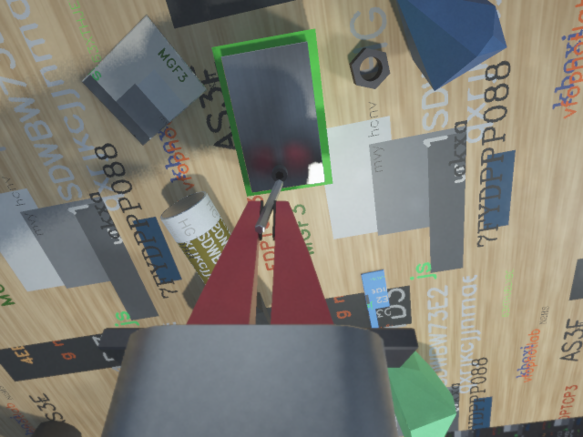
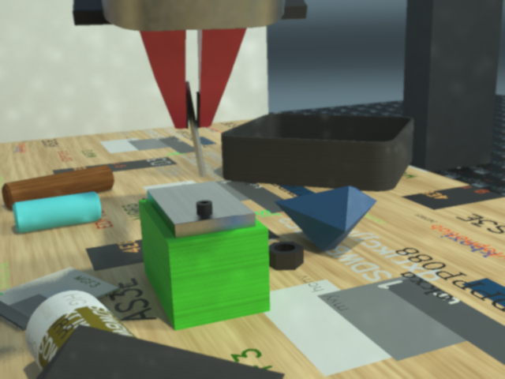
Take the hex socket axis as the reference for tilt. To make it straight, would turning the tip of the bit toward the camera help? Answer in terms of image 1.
No
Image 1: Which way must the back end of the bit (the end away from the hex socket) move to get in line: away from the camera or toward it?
Toward it
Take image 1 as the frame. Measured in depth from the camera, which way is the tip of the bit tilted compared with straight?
Toward the camera
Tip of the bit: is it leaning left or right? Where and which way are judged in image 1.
Right.
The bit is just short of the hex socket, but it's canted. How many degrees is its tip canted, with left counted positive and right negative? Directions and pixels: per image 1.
-7°
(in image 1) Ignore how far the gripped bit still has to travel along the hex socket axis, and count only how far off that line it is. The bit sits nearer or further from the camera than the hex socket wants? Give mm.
Nearer, 0.9 mm.
